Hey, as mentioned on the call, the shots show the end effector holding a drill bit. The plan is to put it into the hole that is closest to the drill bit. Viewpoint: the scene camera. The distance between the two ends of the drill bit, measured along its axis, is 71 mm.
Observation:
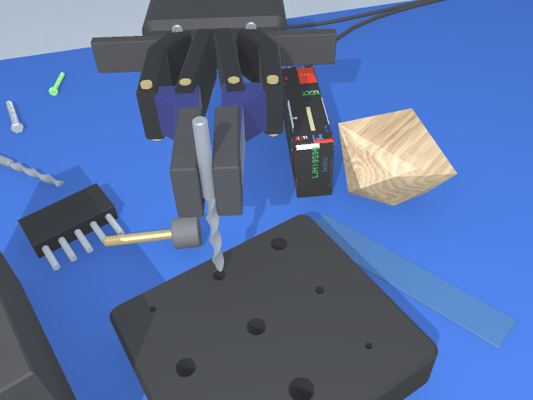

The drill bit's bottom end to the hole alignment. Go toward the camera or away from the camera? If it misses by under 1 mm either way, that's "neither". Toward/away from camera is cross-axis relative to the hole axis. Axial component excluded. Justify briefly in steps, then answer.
Bottom at [218, 267], hole at [219, 274]
Gap along the axis ≈ 2.5 mm
Pushed straight in, it lands at [219, 271]
Its miss has a component of 3.4 px away from the camera
Scale that way ≈ 1.97 px/mm
Offset = 3.4 / 1.97 = 1.7 mm
Answer: toward
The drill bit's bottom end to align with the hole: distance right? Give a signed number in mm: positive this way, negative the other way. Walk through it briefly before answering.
Bottom at [218, 267], hole at [219, 274]
Gap along the axis ≈ 2.5 mm
Pushed straight in, it lands at [219, 271]
Its miss has a component of 1.2 px right
Scale that way ≈ 2.52 px/mm
Offset = 1.2 / 2.52 = 0.5 mm
Answer: -0.5
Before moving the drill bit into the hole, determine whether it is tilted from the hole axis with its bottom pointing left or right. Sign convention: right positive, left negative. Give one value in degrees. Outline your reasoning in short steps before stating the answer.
Bottom at [218, 267]
50 mm back along its center line: [206, 171]
If it were straight, that would be at [201, 172]
The difference has a component of 5.5 px right
At about 3.05 px/mm, that's 5.5 / 3.05 = 1.8 mm
Its top leans asin(1.8 / 50) = 2° that way, so its bottom points left
Answer: -2
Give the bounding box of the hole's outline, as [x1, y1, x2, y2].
[212, 269, 225, 279]
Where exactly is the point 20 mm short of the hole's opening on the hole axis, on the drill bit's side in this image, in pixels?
[212, 241]
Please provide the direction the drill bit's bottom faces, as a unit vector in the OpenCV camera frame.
[0.02, 0.72, 0.69]
